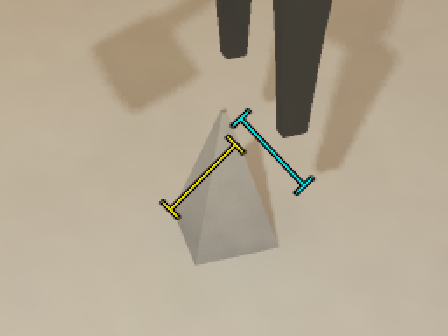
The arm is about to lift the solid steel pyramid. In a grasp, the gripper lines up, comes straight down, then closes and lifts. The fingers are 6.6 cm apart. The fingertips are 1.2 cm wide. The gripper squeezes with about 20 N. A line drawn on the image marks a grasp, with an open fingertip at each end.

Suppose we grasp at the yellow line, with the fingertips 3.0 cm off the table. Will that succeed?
No.
